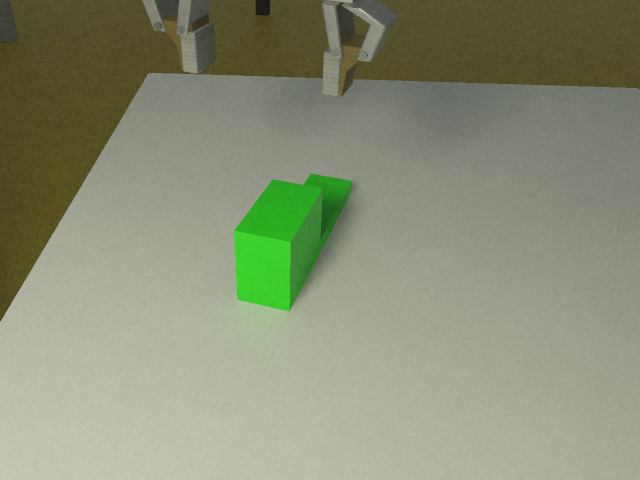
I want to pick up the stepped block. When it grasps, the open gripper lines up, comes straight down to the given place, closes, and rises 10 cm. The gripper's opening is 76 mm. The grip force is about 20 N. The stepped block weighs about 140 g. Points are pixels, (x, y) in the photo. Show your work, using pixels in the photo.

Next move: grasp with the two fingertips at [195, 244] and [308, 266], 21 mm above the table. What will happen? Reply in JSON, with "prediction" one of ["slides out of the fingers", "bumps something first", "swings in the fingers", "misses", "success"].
Way in: clear.
The fingers overlap it by 32 mm from their tips.
Width at the pads: 37 mm
Once gripped, the pads press on it head-on.
Weight: about 140 g
Center of mass: [289, 234], 29 mm horizontally from the middle of where it's gripped
The pads can hold that.
Answer: {"prediction": "success"}
